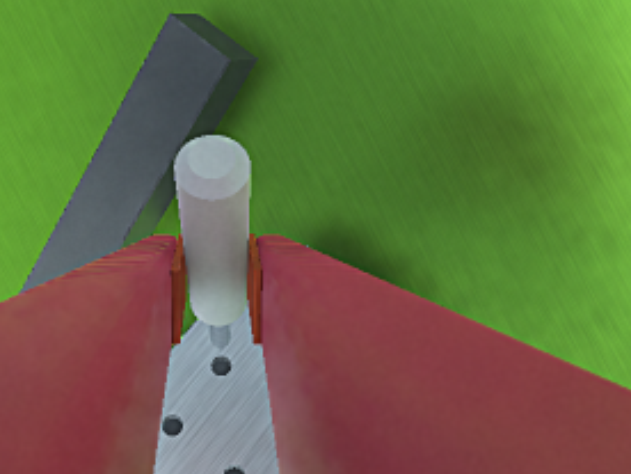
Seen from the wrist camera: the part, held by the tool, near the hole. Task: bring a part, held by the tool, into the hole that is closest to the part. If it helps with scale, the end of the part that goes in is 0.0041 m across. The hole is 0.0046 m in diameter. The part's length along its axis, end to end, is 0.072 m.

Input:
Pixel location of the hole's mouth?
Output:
x=221, y=366
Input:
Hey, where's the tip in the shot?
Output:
x=220, y=348
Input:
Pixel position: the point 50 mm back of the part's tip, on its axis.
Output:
x=215, y=236
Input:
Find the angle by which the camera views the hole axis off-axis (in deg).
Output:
19 degrees
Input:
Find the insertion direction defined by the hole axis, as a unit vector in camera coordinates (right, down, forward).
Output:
[0.00, 0.49, 0.87]
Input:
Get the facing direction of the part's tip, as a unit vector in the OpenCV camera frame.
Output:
[0.02, 0.49, 0.87]
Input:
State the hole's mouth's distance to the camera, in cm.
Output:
18.6 cm
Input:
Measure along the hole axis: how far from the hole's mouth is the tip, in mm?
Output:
11 mm
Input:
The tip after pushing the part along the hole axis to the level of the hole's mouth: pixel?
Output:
x=220, y=366
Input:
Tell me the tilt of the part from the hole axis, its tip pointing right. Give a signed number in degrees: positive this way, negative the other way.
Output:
1
